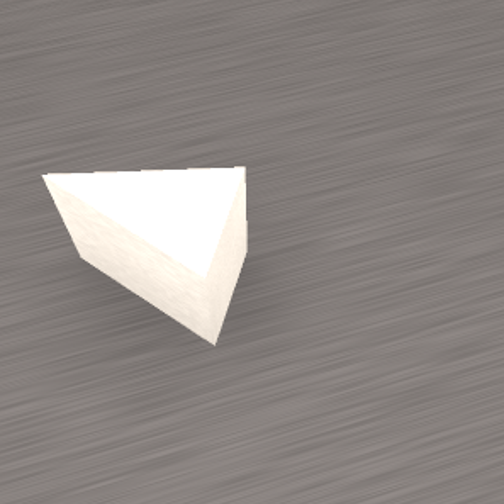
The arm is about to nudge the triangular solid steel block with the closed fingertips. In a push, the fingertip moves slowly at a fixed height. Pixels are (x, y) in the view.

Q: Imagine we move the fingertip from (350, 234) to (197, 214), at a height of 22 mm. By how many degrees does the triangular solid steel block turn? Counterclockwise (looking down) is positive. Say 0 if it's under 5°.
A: 45
